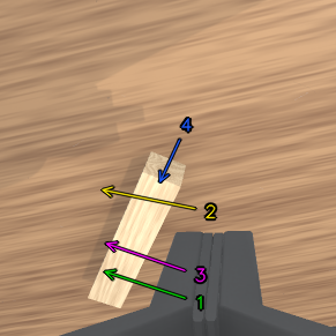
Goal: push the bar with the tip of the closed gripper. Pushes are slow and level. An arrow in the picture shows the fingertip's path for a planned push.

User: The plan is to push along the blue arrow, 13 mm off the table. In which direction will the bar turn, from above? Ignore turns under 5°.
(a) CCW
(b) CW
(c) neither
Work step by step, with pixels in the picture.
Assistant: The push goes from (179, 139) to (160, 181).
In the picture, it goes mostly down.
The center of mass is at (135, 233).
The push's line passes through the center of mass.
Pushing down, through the center of mass, slides it with almost no turn.
Answer: c
